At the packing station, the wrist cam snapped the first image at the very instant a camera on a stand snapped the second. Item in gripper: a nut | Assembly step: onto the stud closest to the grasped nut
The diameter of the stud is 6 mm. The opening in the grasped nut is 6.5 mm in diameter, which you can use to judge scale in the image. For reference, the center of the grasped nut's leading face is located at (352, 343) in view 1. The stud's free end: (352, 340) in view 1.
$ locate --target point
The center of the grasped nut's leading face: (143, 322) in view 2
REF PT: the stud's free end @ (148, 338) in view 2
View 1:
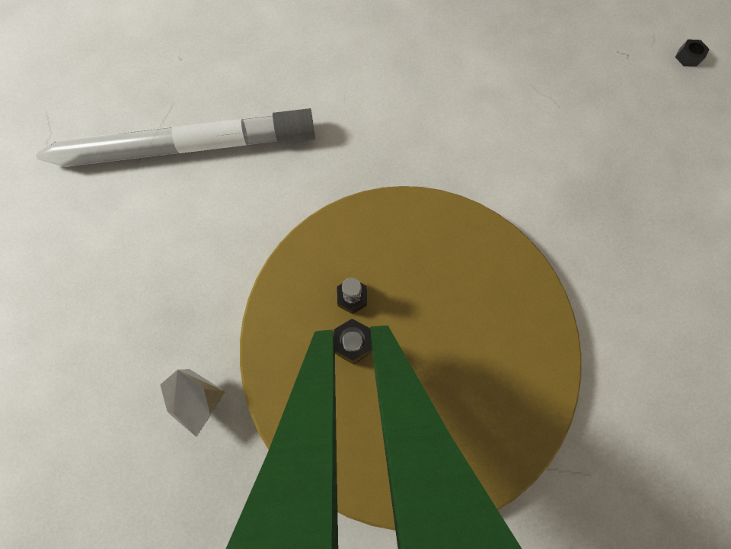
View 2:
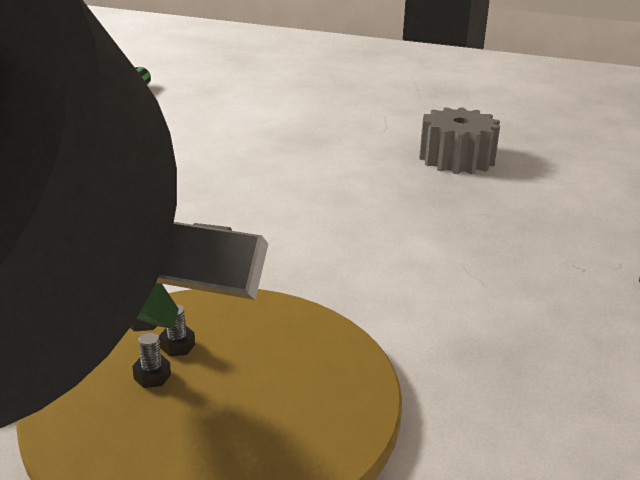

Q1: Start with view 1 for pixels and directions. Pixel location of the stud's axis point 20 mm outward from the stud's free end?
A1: (351, 328)

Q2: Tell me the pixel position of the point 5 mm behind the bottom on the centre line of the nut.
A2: (352, 339)

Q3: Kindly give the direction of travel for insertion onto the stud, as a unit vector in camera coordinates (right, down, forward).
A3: [-0.02, 0.30, 0.95]

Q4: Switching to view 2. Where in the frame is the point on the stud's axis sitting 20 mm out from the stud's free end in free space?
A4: (142, 280)

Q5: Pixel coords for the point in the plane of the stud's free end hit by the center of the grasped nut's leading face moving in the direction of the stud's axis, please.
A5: (145, 341)

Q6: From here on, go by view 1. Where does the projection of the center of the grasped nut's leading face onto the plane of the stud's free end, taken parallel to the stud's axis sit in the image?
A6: (352, 346)

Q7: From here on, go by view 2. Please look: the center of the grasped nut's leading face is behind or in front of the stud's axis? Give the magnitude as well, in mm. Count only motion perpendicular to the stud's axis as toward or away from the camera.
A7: 1.5 mm in front
